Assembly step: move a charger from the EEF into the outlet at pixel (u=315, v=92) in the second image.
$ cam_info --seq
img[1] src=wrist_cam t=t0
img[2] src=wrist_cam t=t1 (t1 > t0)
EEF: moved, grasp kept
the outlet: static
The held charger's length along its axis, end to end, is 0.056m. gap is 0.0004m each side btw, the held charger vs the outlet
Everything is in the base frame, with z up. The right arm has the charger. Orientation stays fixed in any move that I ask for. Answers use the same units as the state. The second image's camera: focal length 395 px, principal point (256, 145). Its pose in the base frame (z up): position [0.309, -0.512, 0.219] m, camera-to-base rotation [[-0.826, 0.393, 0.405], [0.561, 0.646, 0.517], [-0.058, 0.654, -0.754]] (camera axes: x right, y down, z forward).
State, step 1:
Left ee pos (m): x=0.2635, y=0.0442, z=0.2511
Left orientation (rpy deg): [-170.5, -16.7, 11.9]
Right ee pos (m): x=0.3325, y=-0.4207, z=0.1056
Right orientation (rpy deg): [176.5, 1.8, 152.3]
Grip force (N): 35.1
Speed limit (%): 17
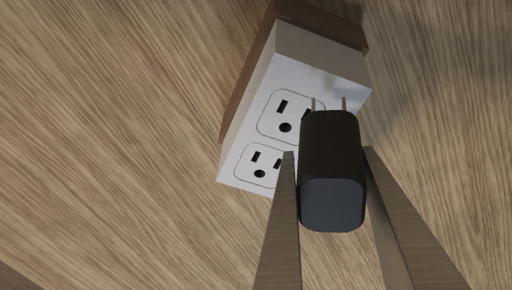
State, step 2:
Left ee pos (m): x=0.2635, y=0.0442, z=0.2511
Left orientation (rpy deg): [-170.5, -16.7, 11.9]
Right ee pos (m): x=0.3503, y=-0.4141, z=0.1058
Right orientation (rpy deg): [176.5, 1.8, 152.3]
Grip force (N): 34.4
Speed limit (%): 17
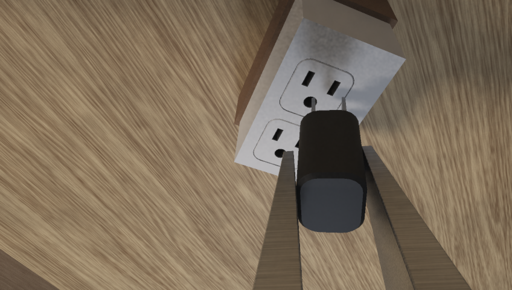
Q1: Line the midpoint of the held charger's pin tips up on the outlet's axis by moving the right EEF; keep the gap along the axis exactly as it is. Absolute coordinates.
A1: x=0.3527, y=-0.4198, z=0.1058

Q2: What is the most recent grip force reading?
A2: 34.4 N

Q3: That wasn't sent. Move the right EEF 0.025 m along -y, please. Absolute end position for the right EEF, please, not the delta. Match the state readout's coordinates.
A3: x=0.3503, y=-0.4391, z=0.1058
